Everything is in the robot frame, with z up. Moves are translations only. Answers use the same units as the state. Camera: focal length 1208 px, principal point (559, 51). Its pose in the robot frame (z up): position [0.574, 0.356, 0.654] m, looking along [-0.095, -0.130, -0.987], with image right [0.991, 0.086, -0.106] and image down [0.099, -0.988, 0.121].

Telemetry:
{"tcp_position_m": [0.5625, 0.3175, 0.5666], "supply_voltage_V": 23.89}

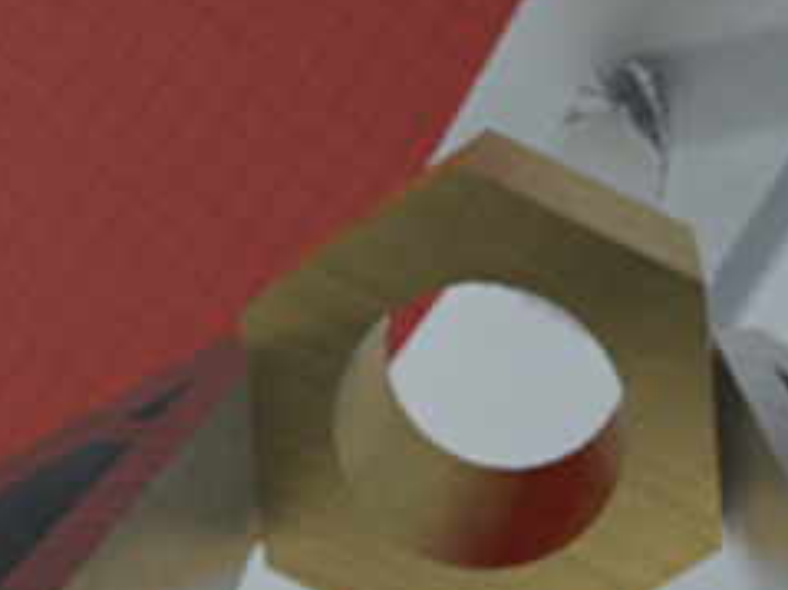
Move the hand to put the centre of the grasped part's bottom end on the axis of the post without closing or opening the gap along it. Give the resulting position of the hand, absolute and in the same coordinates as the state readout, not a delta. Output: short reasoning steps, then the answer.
Now at [0.5625, 0.3175, 0.5666]
Move by [0.0021, -0.0051, 0.0000]
x: 0.5625 + 0.0021 = 0.5646
y: 0.3175 - 0.0051 = 0.3124
z: 0.5666 + 0.0000 = 0.5666
Answer: [0.5646, 0.3124, 0.5666]
